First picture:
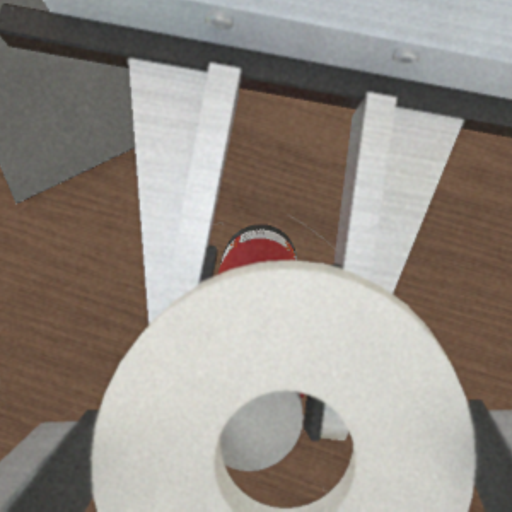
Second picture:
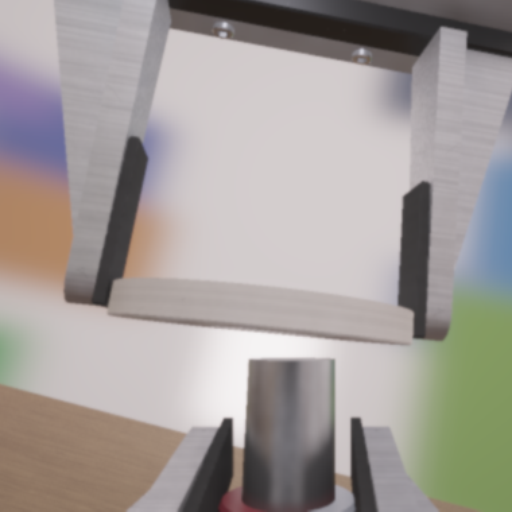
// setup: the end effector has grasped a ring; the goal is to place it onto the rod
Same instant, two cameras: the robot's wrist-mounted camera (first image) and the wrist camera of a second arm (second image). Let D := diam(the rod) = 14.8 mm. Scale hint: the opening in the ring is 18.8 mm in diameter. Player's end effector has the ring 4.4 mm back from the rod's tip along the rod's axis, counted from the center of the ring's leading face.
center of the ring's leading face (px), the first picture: [287, 441]
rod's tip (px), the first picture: [252, 419]
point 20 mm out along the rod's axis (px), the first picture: [248, 504]
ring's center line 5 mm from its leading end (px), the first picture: [285, 460]
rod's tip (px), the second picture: [291, 358]
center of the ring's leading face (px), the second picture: [262, 331]
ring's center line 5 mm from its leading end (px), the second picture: [266, 301]
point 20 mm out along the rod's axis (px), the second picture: [294, 241]
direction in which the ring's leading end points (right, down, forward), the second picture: [-0.09, 0.95, -0.30]
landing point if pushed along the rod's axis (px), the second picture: [261, 358]
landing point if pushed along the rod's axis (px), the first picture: [286, 425]
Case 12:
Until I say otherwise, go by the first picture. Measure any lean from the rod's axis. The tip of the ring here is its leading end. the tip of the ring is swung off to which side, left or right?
right
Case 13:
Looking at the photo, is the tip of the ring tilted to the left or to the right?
To the right.
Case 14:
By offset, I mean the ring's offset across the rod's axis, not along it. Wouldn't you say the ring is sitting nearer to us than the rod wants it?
No
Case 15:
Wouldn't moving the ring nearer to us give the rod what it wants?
Yes
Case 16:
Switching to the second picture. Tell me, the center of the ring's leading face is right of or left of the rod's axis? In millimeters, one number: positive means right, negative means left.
-5
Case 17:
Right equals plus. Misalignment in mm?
-5 mm
